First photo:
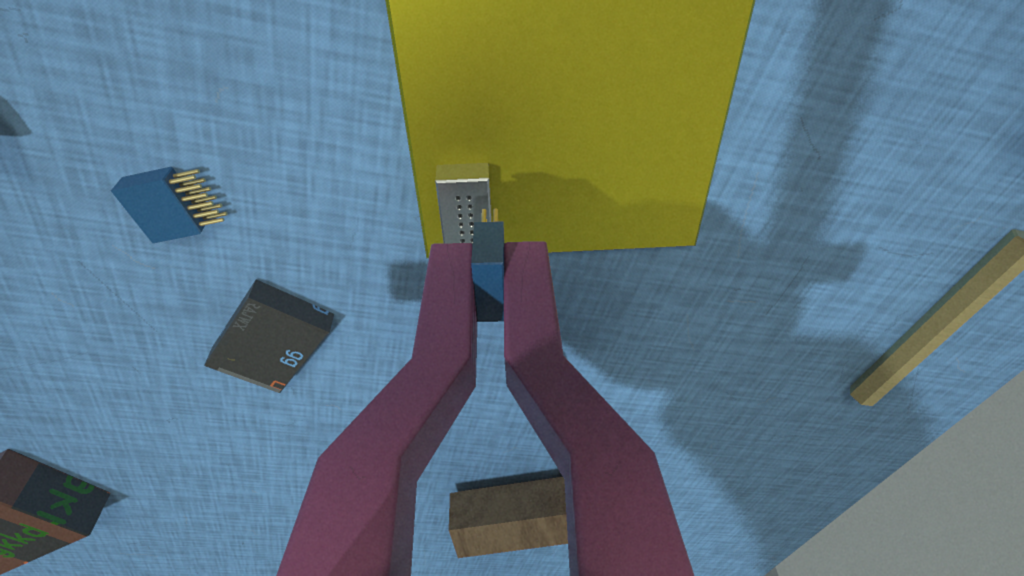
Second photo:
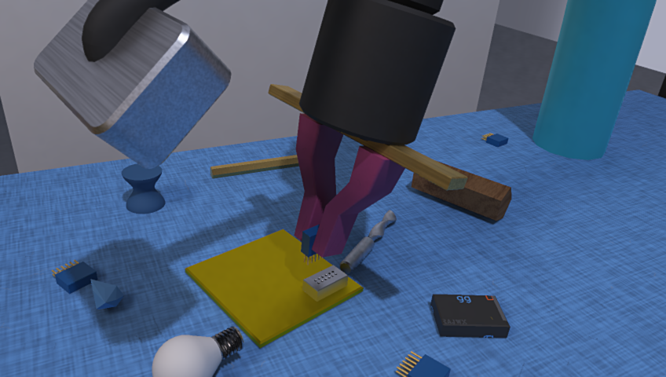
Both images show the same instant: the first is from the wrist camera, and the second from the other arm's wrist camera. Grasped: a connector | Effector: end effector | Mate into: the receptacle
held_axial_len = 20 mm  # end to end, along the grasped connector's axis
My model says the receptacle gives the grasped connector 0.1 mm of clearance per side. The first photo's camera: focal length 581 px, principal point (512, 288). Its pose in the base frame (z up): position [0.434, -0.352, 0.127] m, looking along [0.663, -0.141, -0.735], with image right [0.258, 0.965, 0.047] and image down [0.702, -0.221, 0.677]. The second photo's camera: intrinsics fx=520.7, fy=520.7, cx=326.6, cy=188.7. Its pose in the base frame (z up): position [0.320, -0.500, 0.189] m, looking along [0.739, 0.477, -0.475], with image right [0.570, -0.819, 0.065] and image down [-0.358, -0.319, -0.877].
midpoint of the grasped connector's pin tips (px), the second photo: (315, 258)
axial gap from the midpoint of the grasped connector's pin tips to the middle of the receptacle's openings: 10.1 mm
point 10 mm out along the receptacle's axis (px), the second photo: (327, 262)
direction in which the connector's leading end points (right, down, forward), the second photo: [-0.09, 0.86, 0.50]
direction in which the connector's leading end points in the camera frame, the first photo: [0.00, -0.68, 0.74]
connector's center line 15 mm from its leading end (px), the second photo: (317, 236)
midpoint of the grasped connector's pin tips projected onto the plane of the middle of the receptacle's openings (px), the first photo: (490, 208)
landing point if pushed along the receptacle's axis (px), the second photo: (314, 273)
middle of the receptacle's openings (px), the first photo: (465, 220)
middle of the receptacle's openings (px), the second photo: (325, 277)
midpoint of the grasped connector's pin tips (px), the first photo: (491, 233)
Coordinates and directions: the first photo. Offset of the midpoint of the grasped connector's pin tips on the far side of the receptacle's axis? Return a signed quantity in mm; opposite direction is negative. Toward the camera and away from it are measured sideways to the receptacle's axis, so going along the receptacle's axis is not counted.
-3.6
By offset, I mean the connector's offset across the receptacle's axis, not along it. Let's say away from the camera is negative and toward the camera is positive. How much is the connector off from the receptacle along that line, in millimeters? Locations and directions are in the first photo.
+3.6 mm
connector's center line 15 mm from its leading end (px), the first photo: (489, 278)
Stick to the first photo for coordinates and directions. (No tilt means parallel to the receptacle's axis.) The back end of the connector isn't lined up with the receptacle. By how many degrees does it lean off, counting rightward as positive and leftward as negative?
-2°
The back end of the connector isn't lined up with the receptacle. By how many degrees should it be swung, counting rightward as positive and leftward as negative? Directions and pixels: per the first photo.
+2°
